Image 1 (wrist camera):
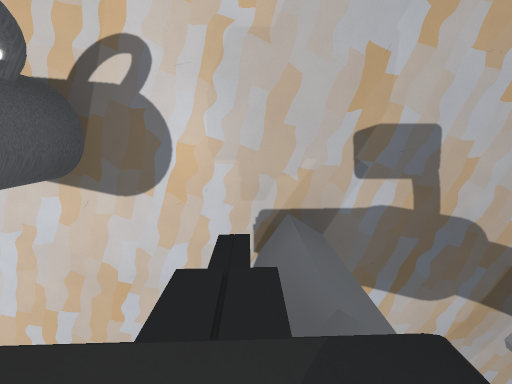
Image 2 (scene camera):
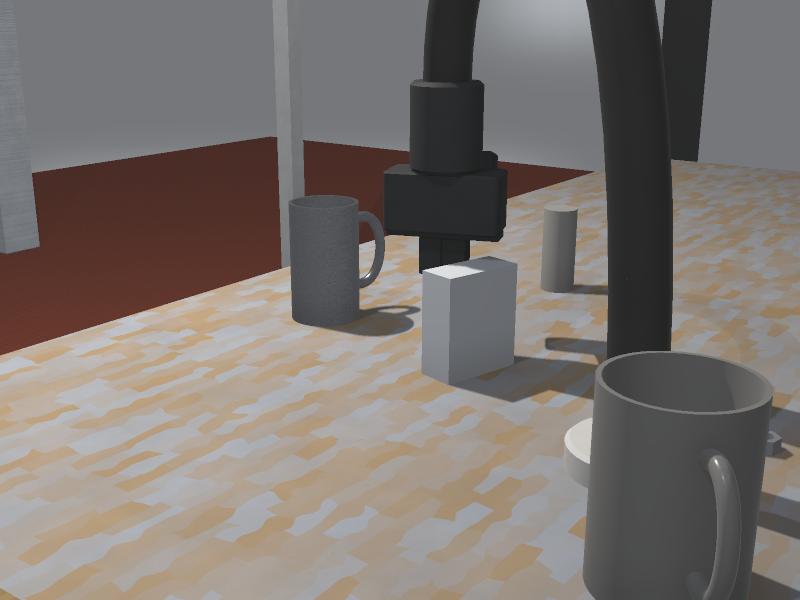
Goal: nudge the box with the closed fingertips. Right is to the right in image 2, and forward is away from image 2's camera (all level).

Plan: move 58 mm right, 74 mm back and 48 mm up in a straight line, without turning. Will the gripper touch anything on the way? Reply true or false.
true
